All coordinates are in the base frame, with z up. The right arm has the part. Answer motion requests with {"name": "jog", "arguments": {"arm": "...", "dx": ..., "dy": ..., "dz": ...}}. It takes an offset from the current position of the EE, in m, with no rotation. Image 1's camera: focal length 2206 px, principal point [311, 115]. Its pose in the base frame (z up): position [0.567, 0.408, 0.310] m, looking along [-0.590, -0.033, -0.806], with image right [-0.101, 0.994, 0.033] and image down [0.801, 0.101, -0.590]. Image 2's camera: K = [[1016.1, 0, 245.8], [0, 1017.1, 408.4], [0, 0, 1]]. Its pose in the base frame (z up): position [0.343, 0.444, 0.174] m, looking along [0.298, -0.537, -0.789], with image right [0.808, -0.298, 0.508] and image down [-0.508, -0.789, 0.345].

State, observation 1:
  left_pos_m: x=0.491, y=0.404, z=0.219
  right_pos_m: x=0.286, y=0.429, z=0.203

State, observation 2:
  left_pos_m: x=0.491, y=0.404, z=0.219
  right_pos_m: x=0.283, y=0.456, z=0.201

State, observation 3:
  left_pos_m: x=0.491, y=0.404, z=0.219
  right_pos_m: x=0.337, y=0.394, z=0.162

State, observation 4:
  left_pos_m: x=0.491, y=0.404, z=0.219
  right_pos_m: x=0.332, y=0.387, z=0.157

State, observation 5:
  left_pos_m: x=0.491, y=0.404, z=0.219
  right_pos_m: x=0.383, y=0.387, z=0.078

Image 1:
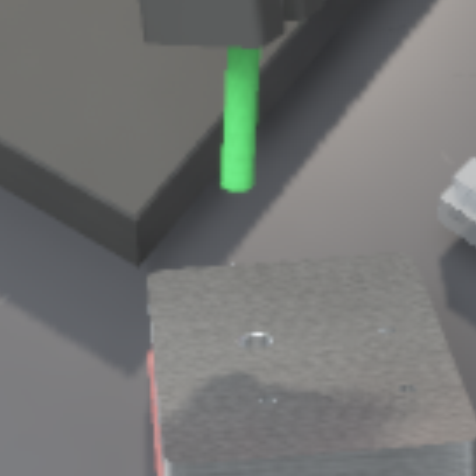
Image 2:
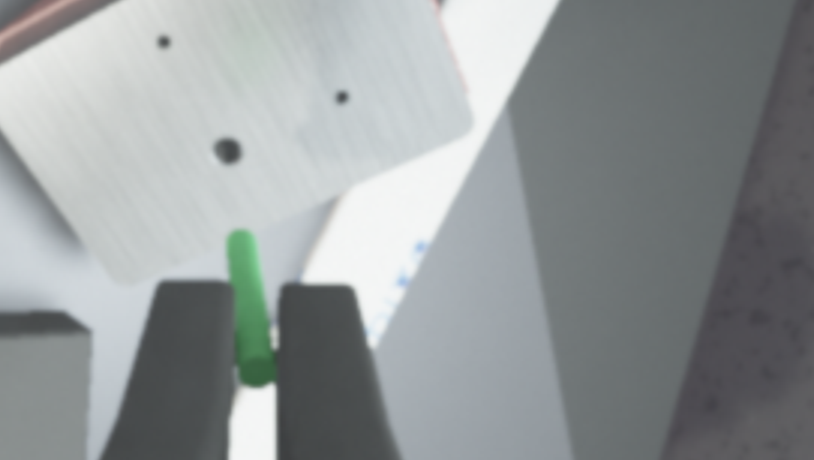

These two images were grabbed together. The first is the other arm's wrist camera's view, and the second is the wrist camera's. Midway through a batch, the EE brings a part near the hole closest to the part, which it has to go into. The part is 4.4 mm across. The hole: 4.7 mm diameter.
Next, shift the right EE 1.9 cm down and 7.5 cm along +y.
{"name": "jog", "arguments": {"arm": "right", "dx": 0.000, "dy": 0.075, "dz": -0.019}}
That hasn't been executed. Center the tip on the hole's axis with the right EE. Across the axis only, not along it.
{"name": "jog", "arguments": {"arm": "right", "dx": -0.002, "dy": 0.001, "dz": -0.001}}
